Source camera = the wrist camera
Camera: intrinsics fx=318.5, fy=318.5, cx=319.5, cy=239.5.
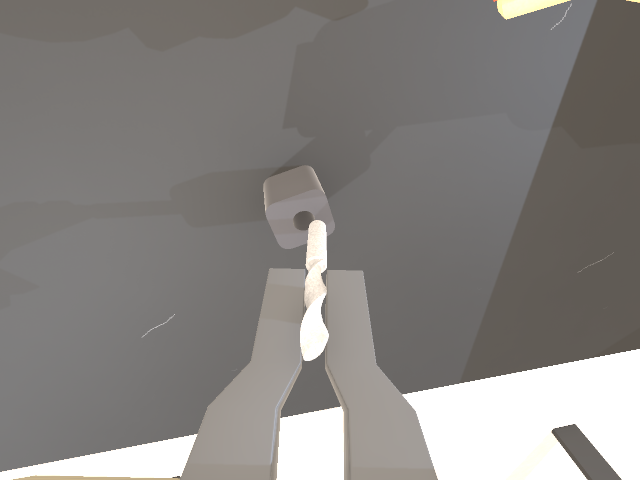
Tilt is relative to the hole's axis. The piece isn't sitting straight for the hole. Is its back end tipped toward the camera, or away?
Toward
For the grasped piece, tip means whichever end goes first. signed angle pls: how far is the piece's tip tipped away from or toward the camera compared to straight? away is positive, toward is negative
+7.2°
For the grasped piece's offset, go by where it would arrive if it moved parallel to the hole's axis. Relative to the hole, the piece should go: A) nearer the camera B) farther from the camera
A
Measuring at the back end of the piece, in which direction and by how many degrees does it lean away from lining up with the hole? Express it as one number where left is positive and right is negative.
+9.1°
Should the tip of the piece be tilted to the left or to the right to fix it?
The tip should be tilted to the left.
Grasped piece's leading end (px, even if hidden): (317, 227)
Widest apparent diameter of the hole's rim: 22 px
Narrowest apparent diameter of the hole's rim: 19 px
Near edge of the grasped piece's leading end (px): (315, 221)
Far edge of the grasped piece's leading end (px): (319, 233)
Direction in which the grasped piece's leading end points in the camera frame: [0.01, -0.47, 0.88]
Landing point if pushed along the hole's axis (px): (316, 224)
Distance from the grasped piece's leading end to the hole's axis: 5 mm
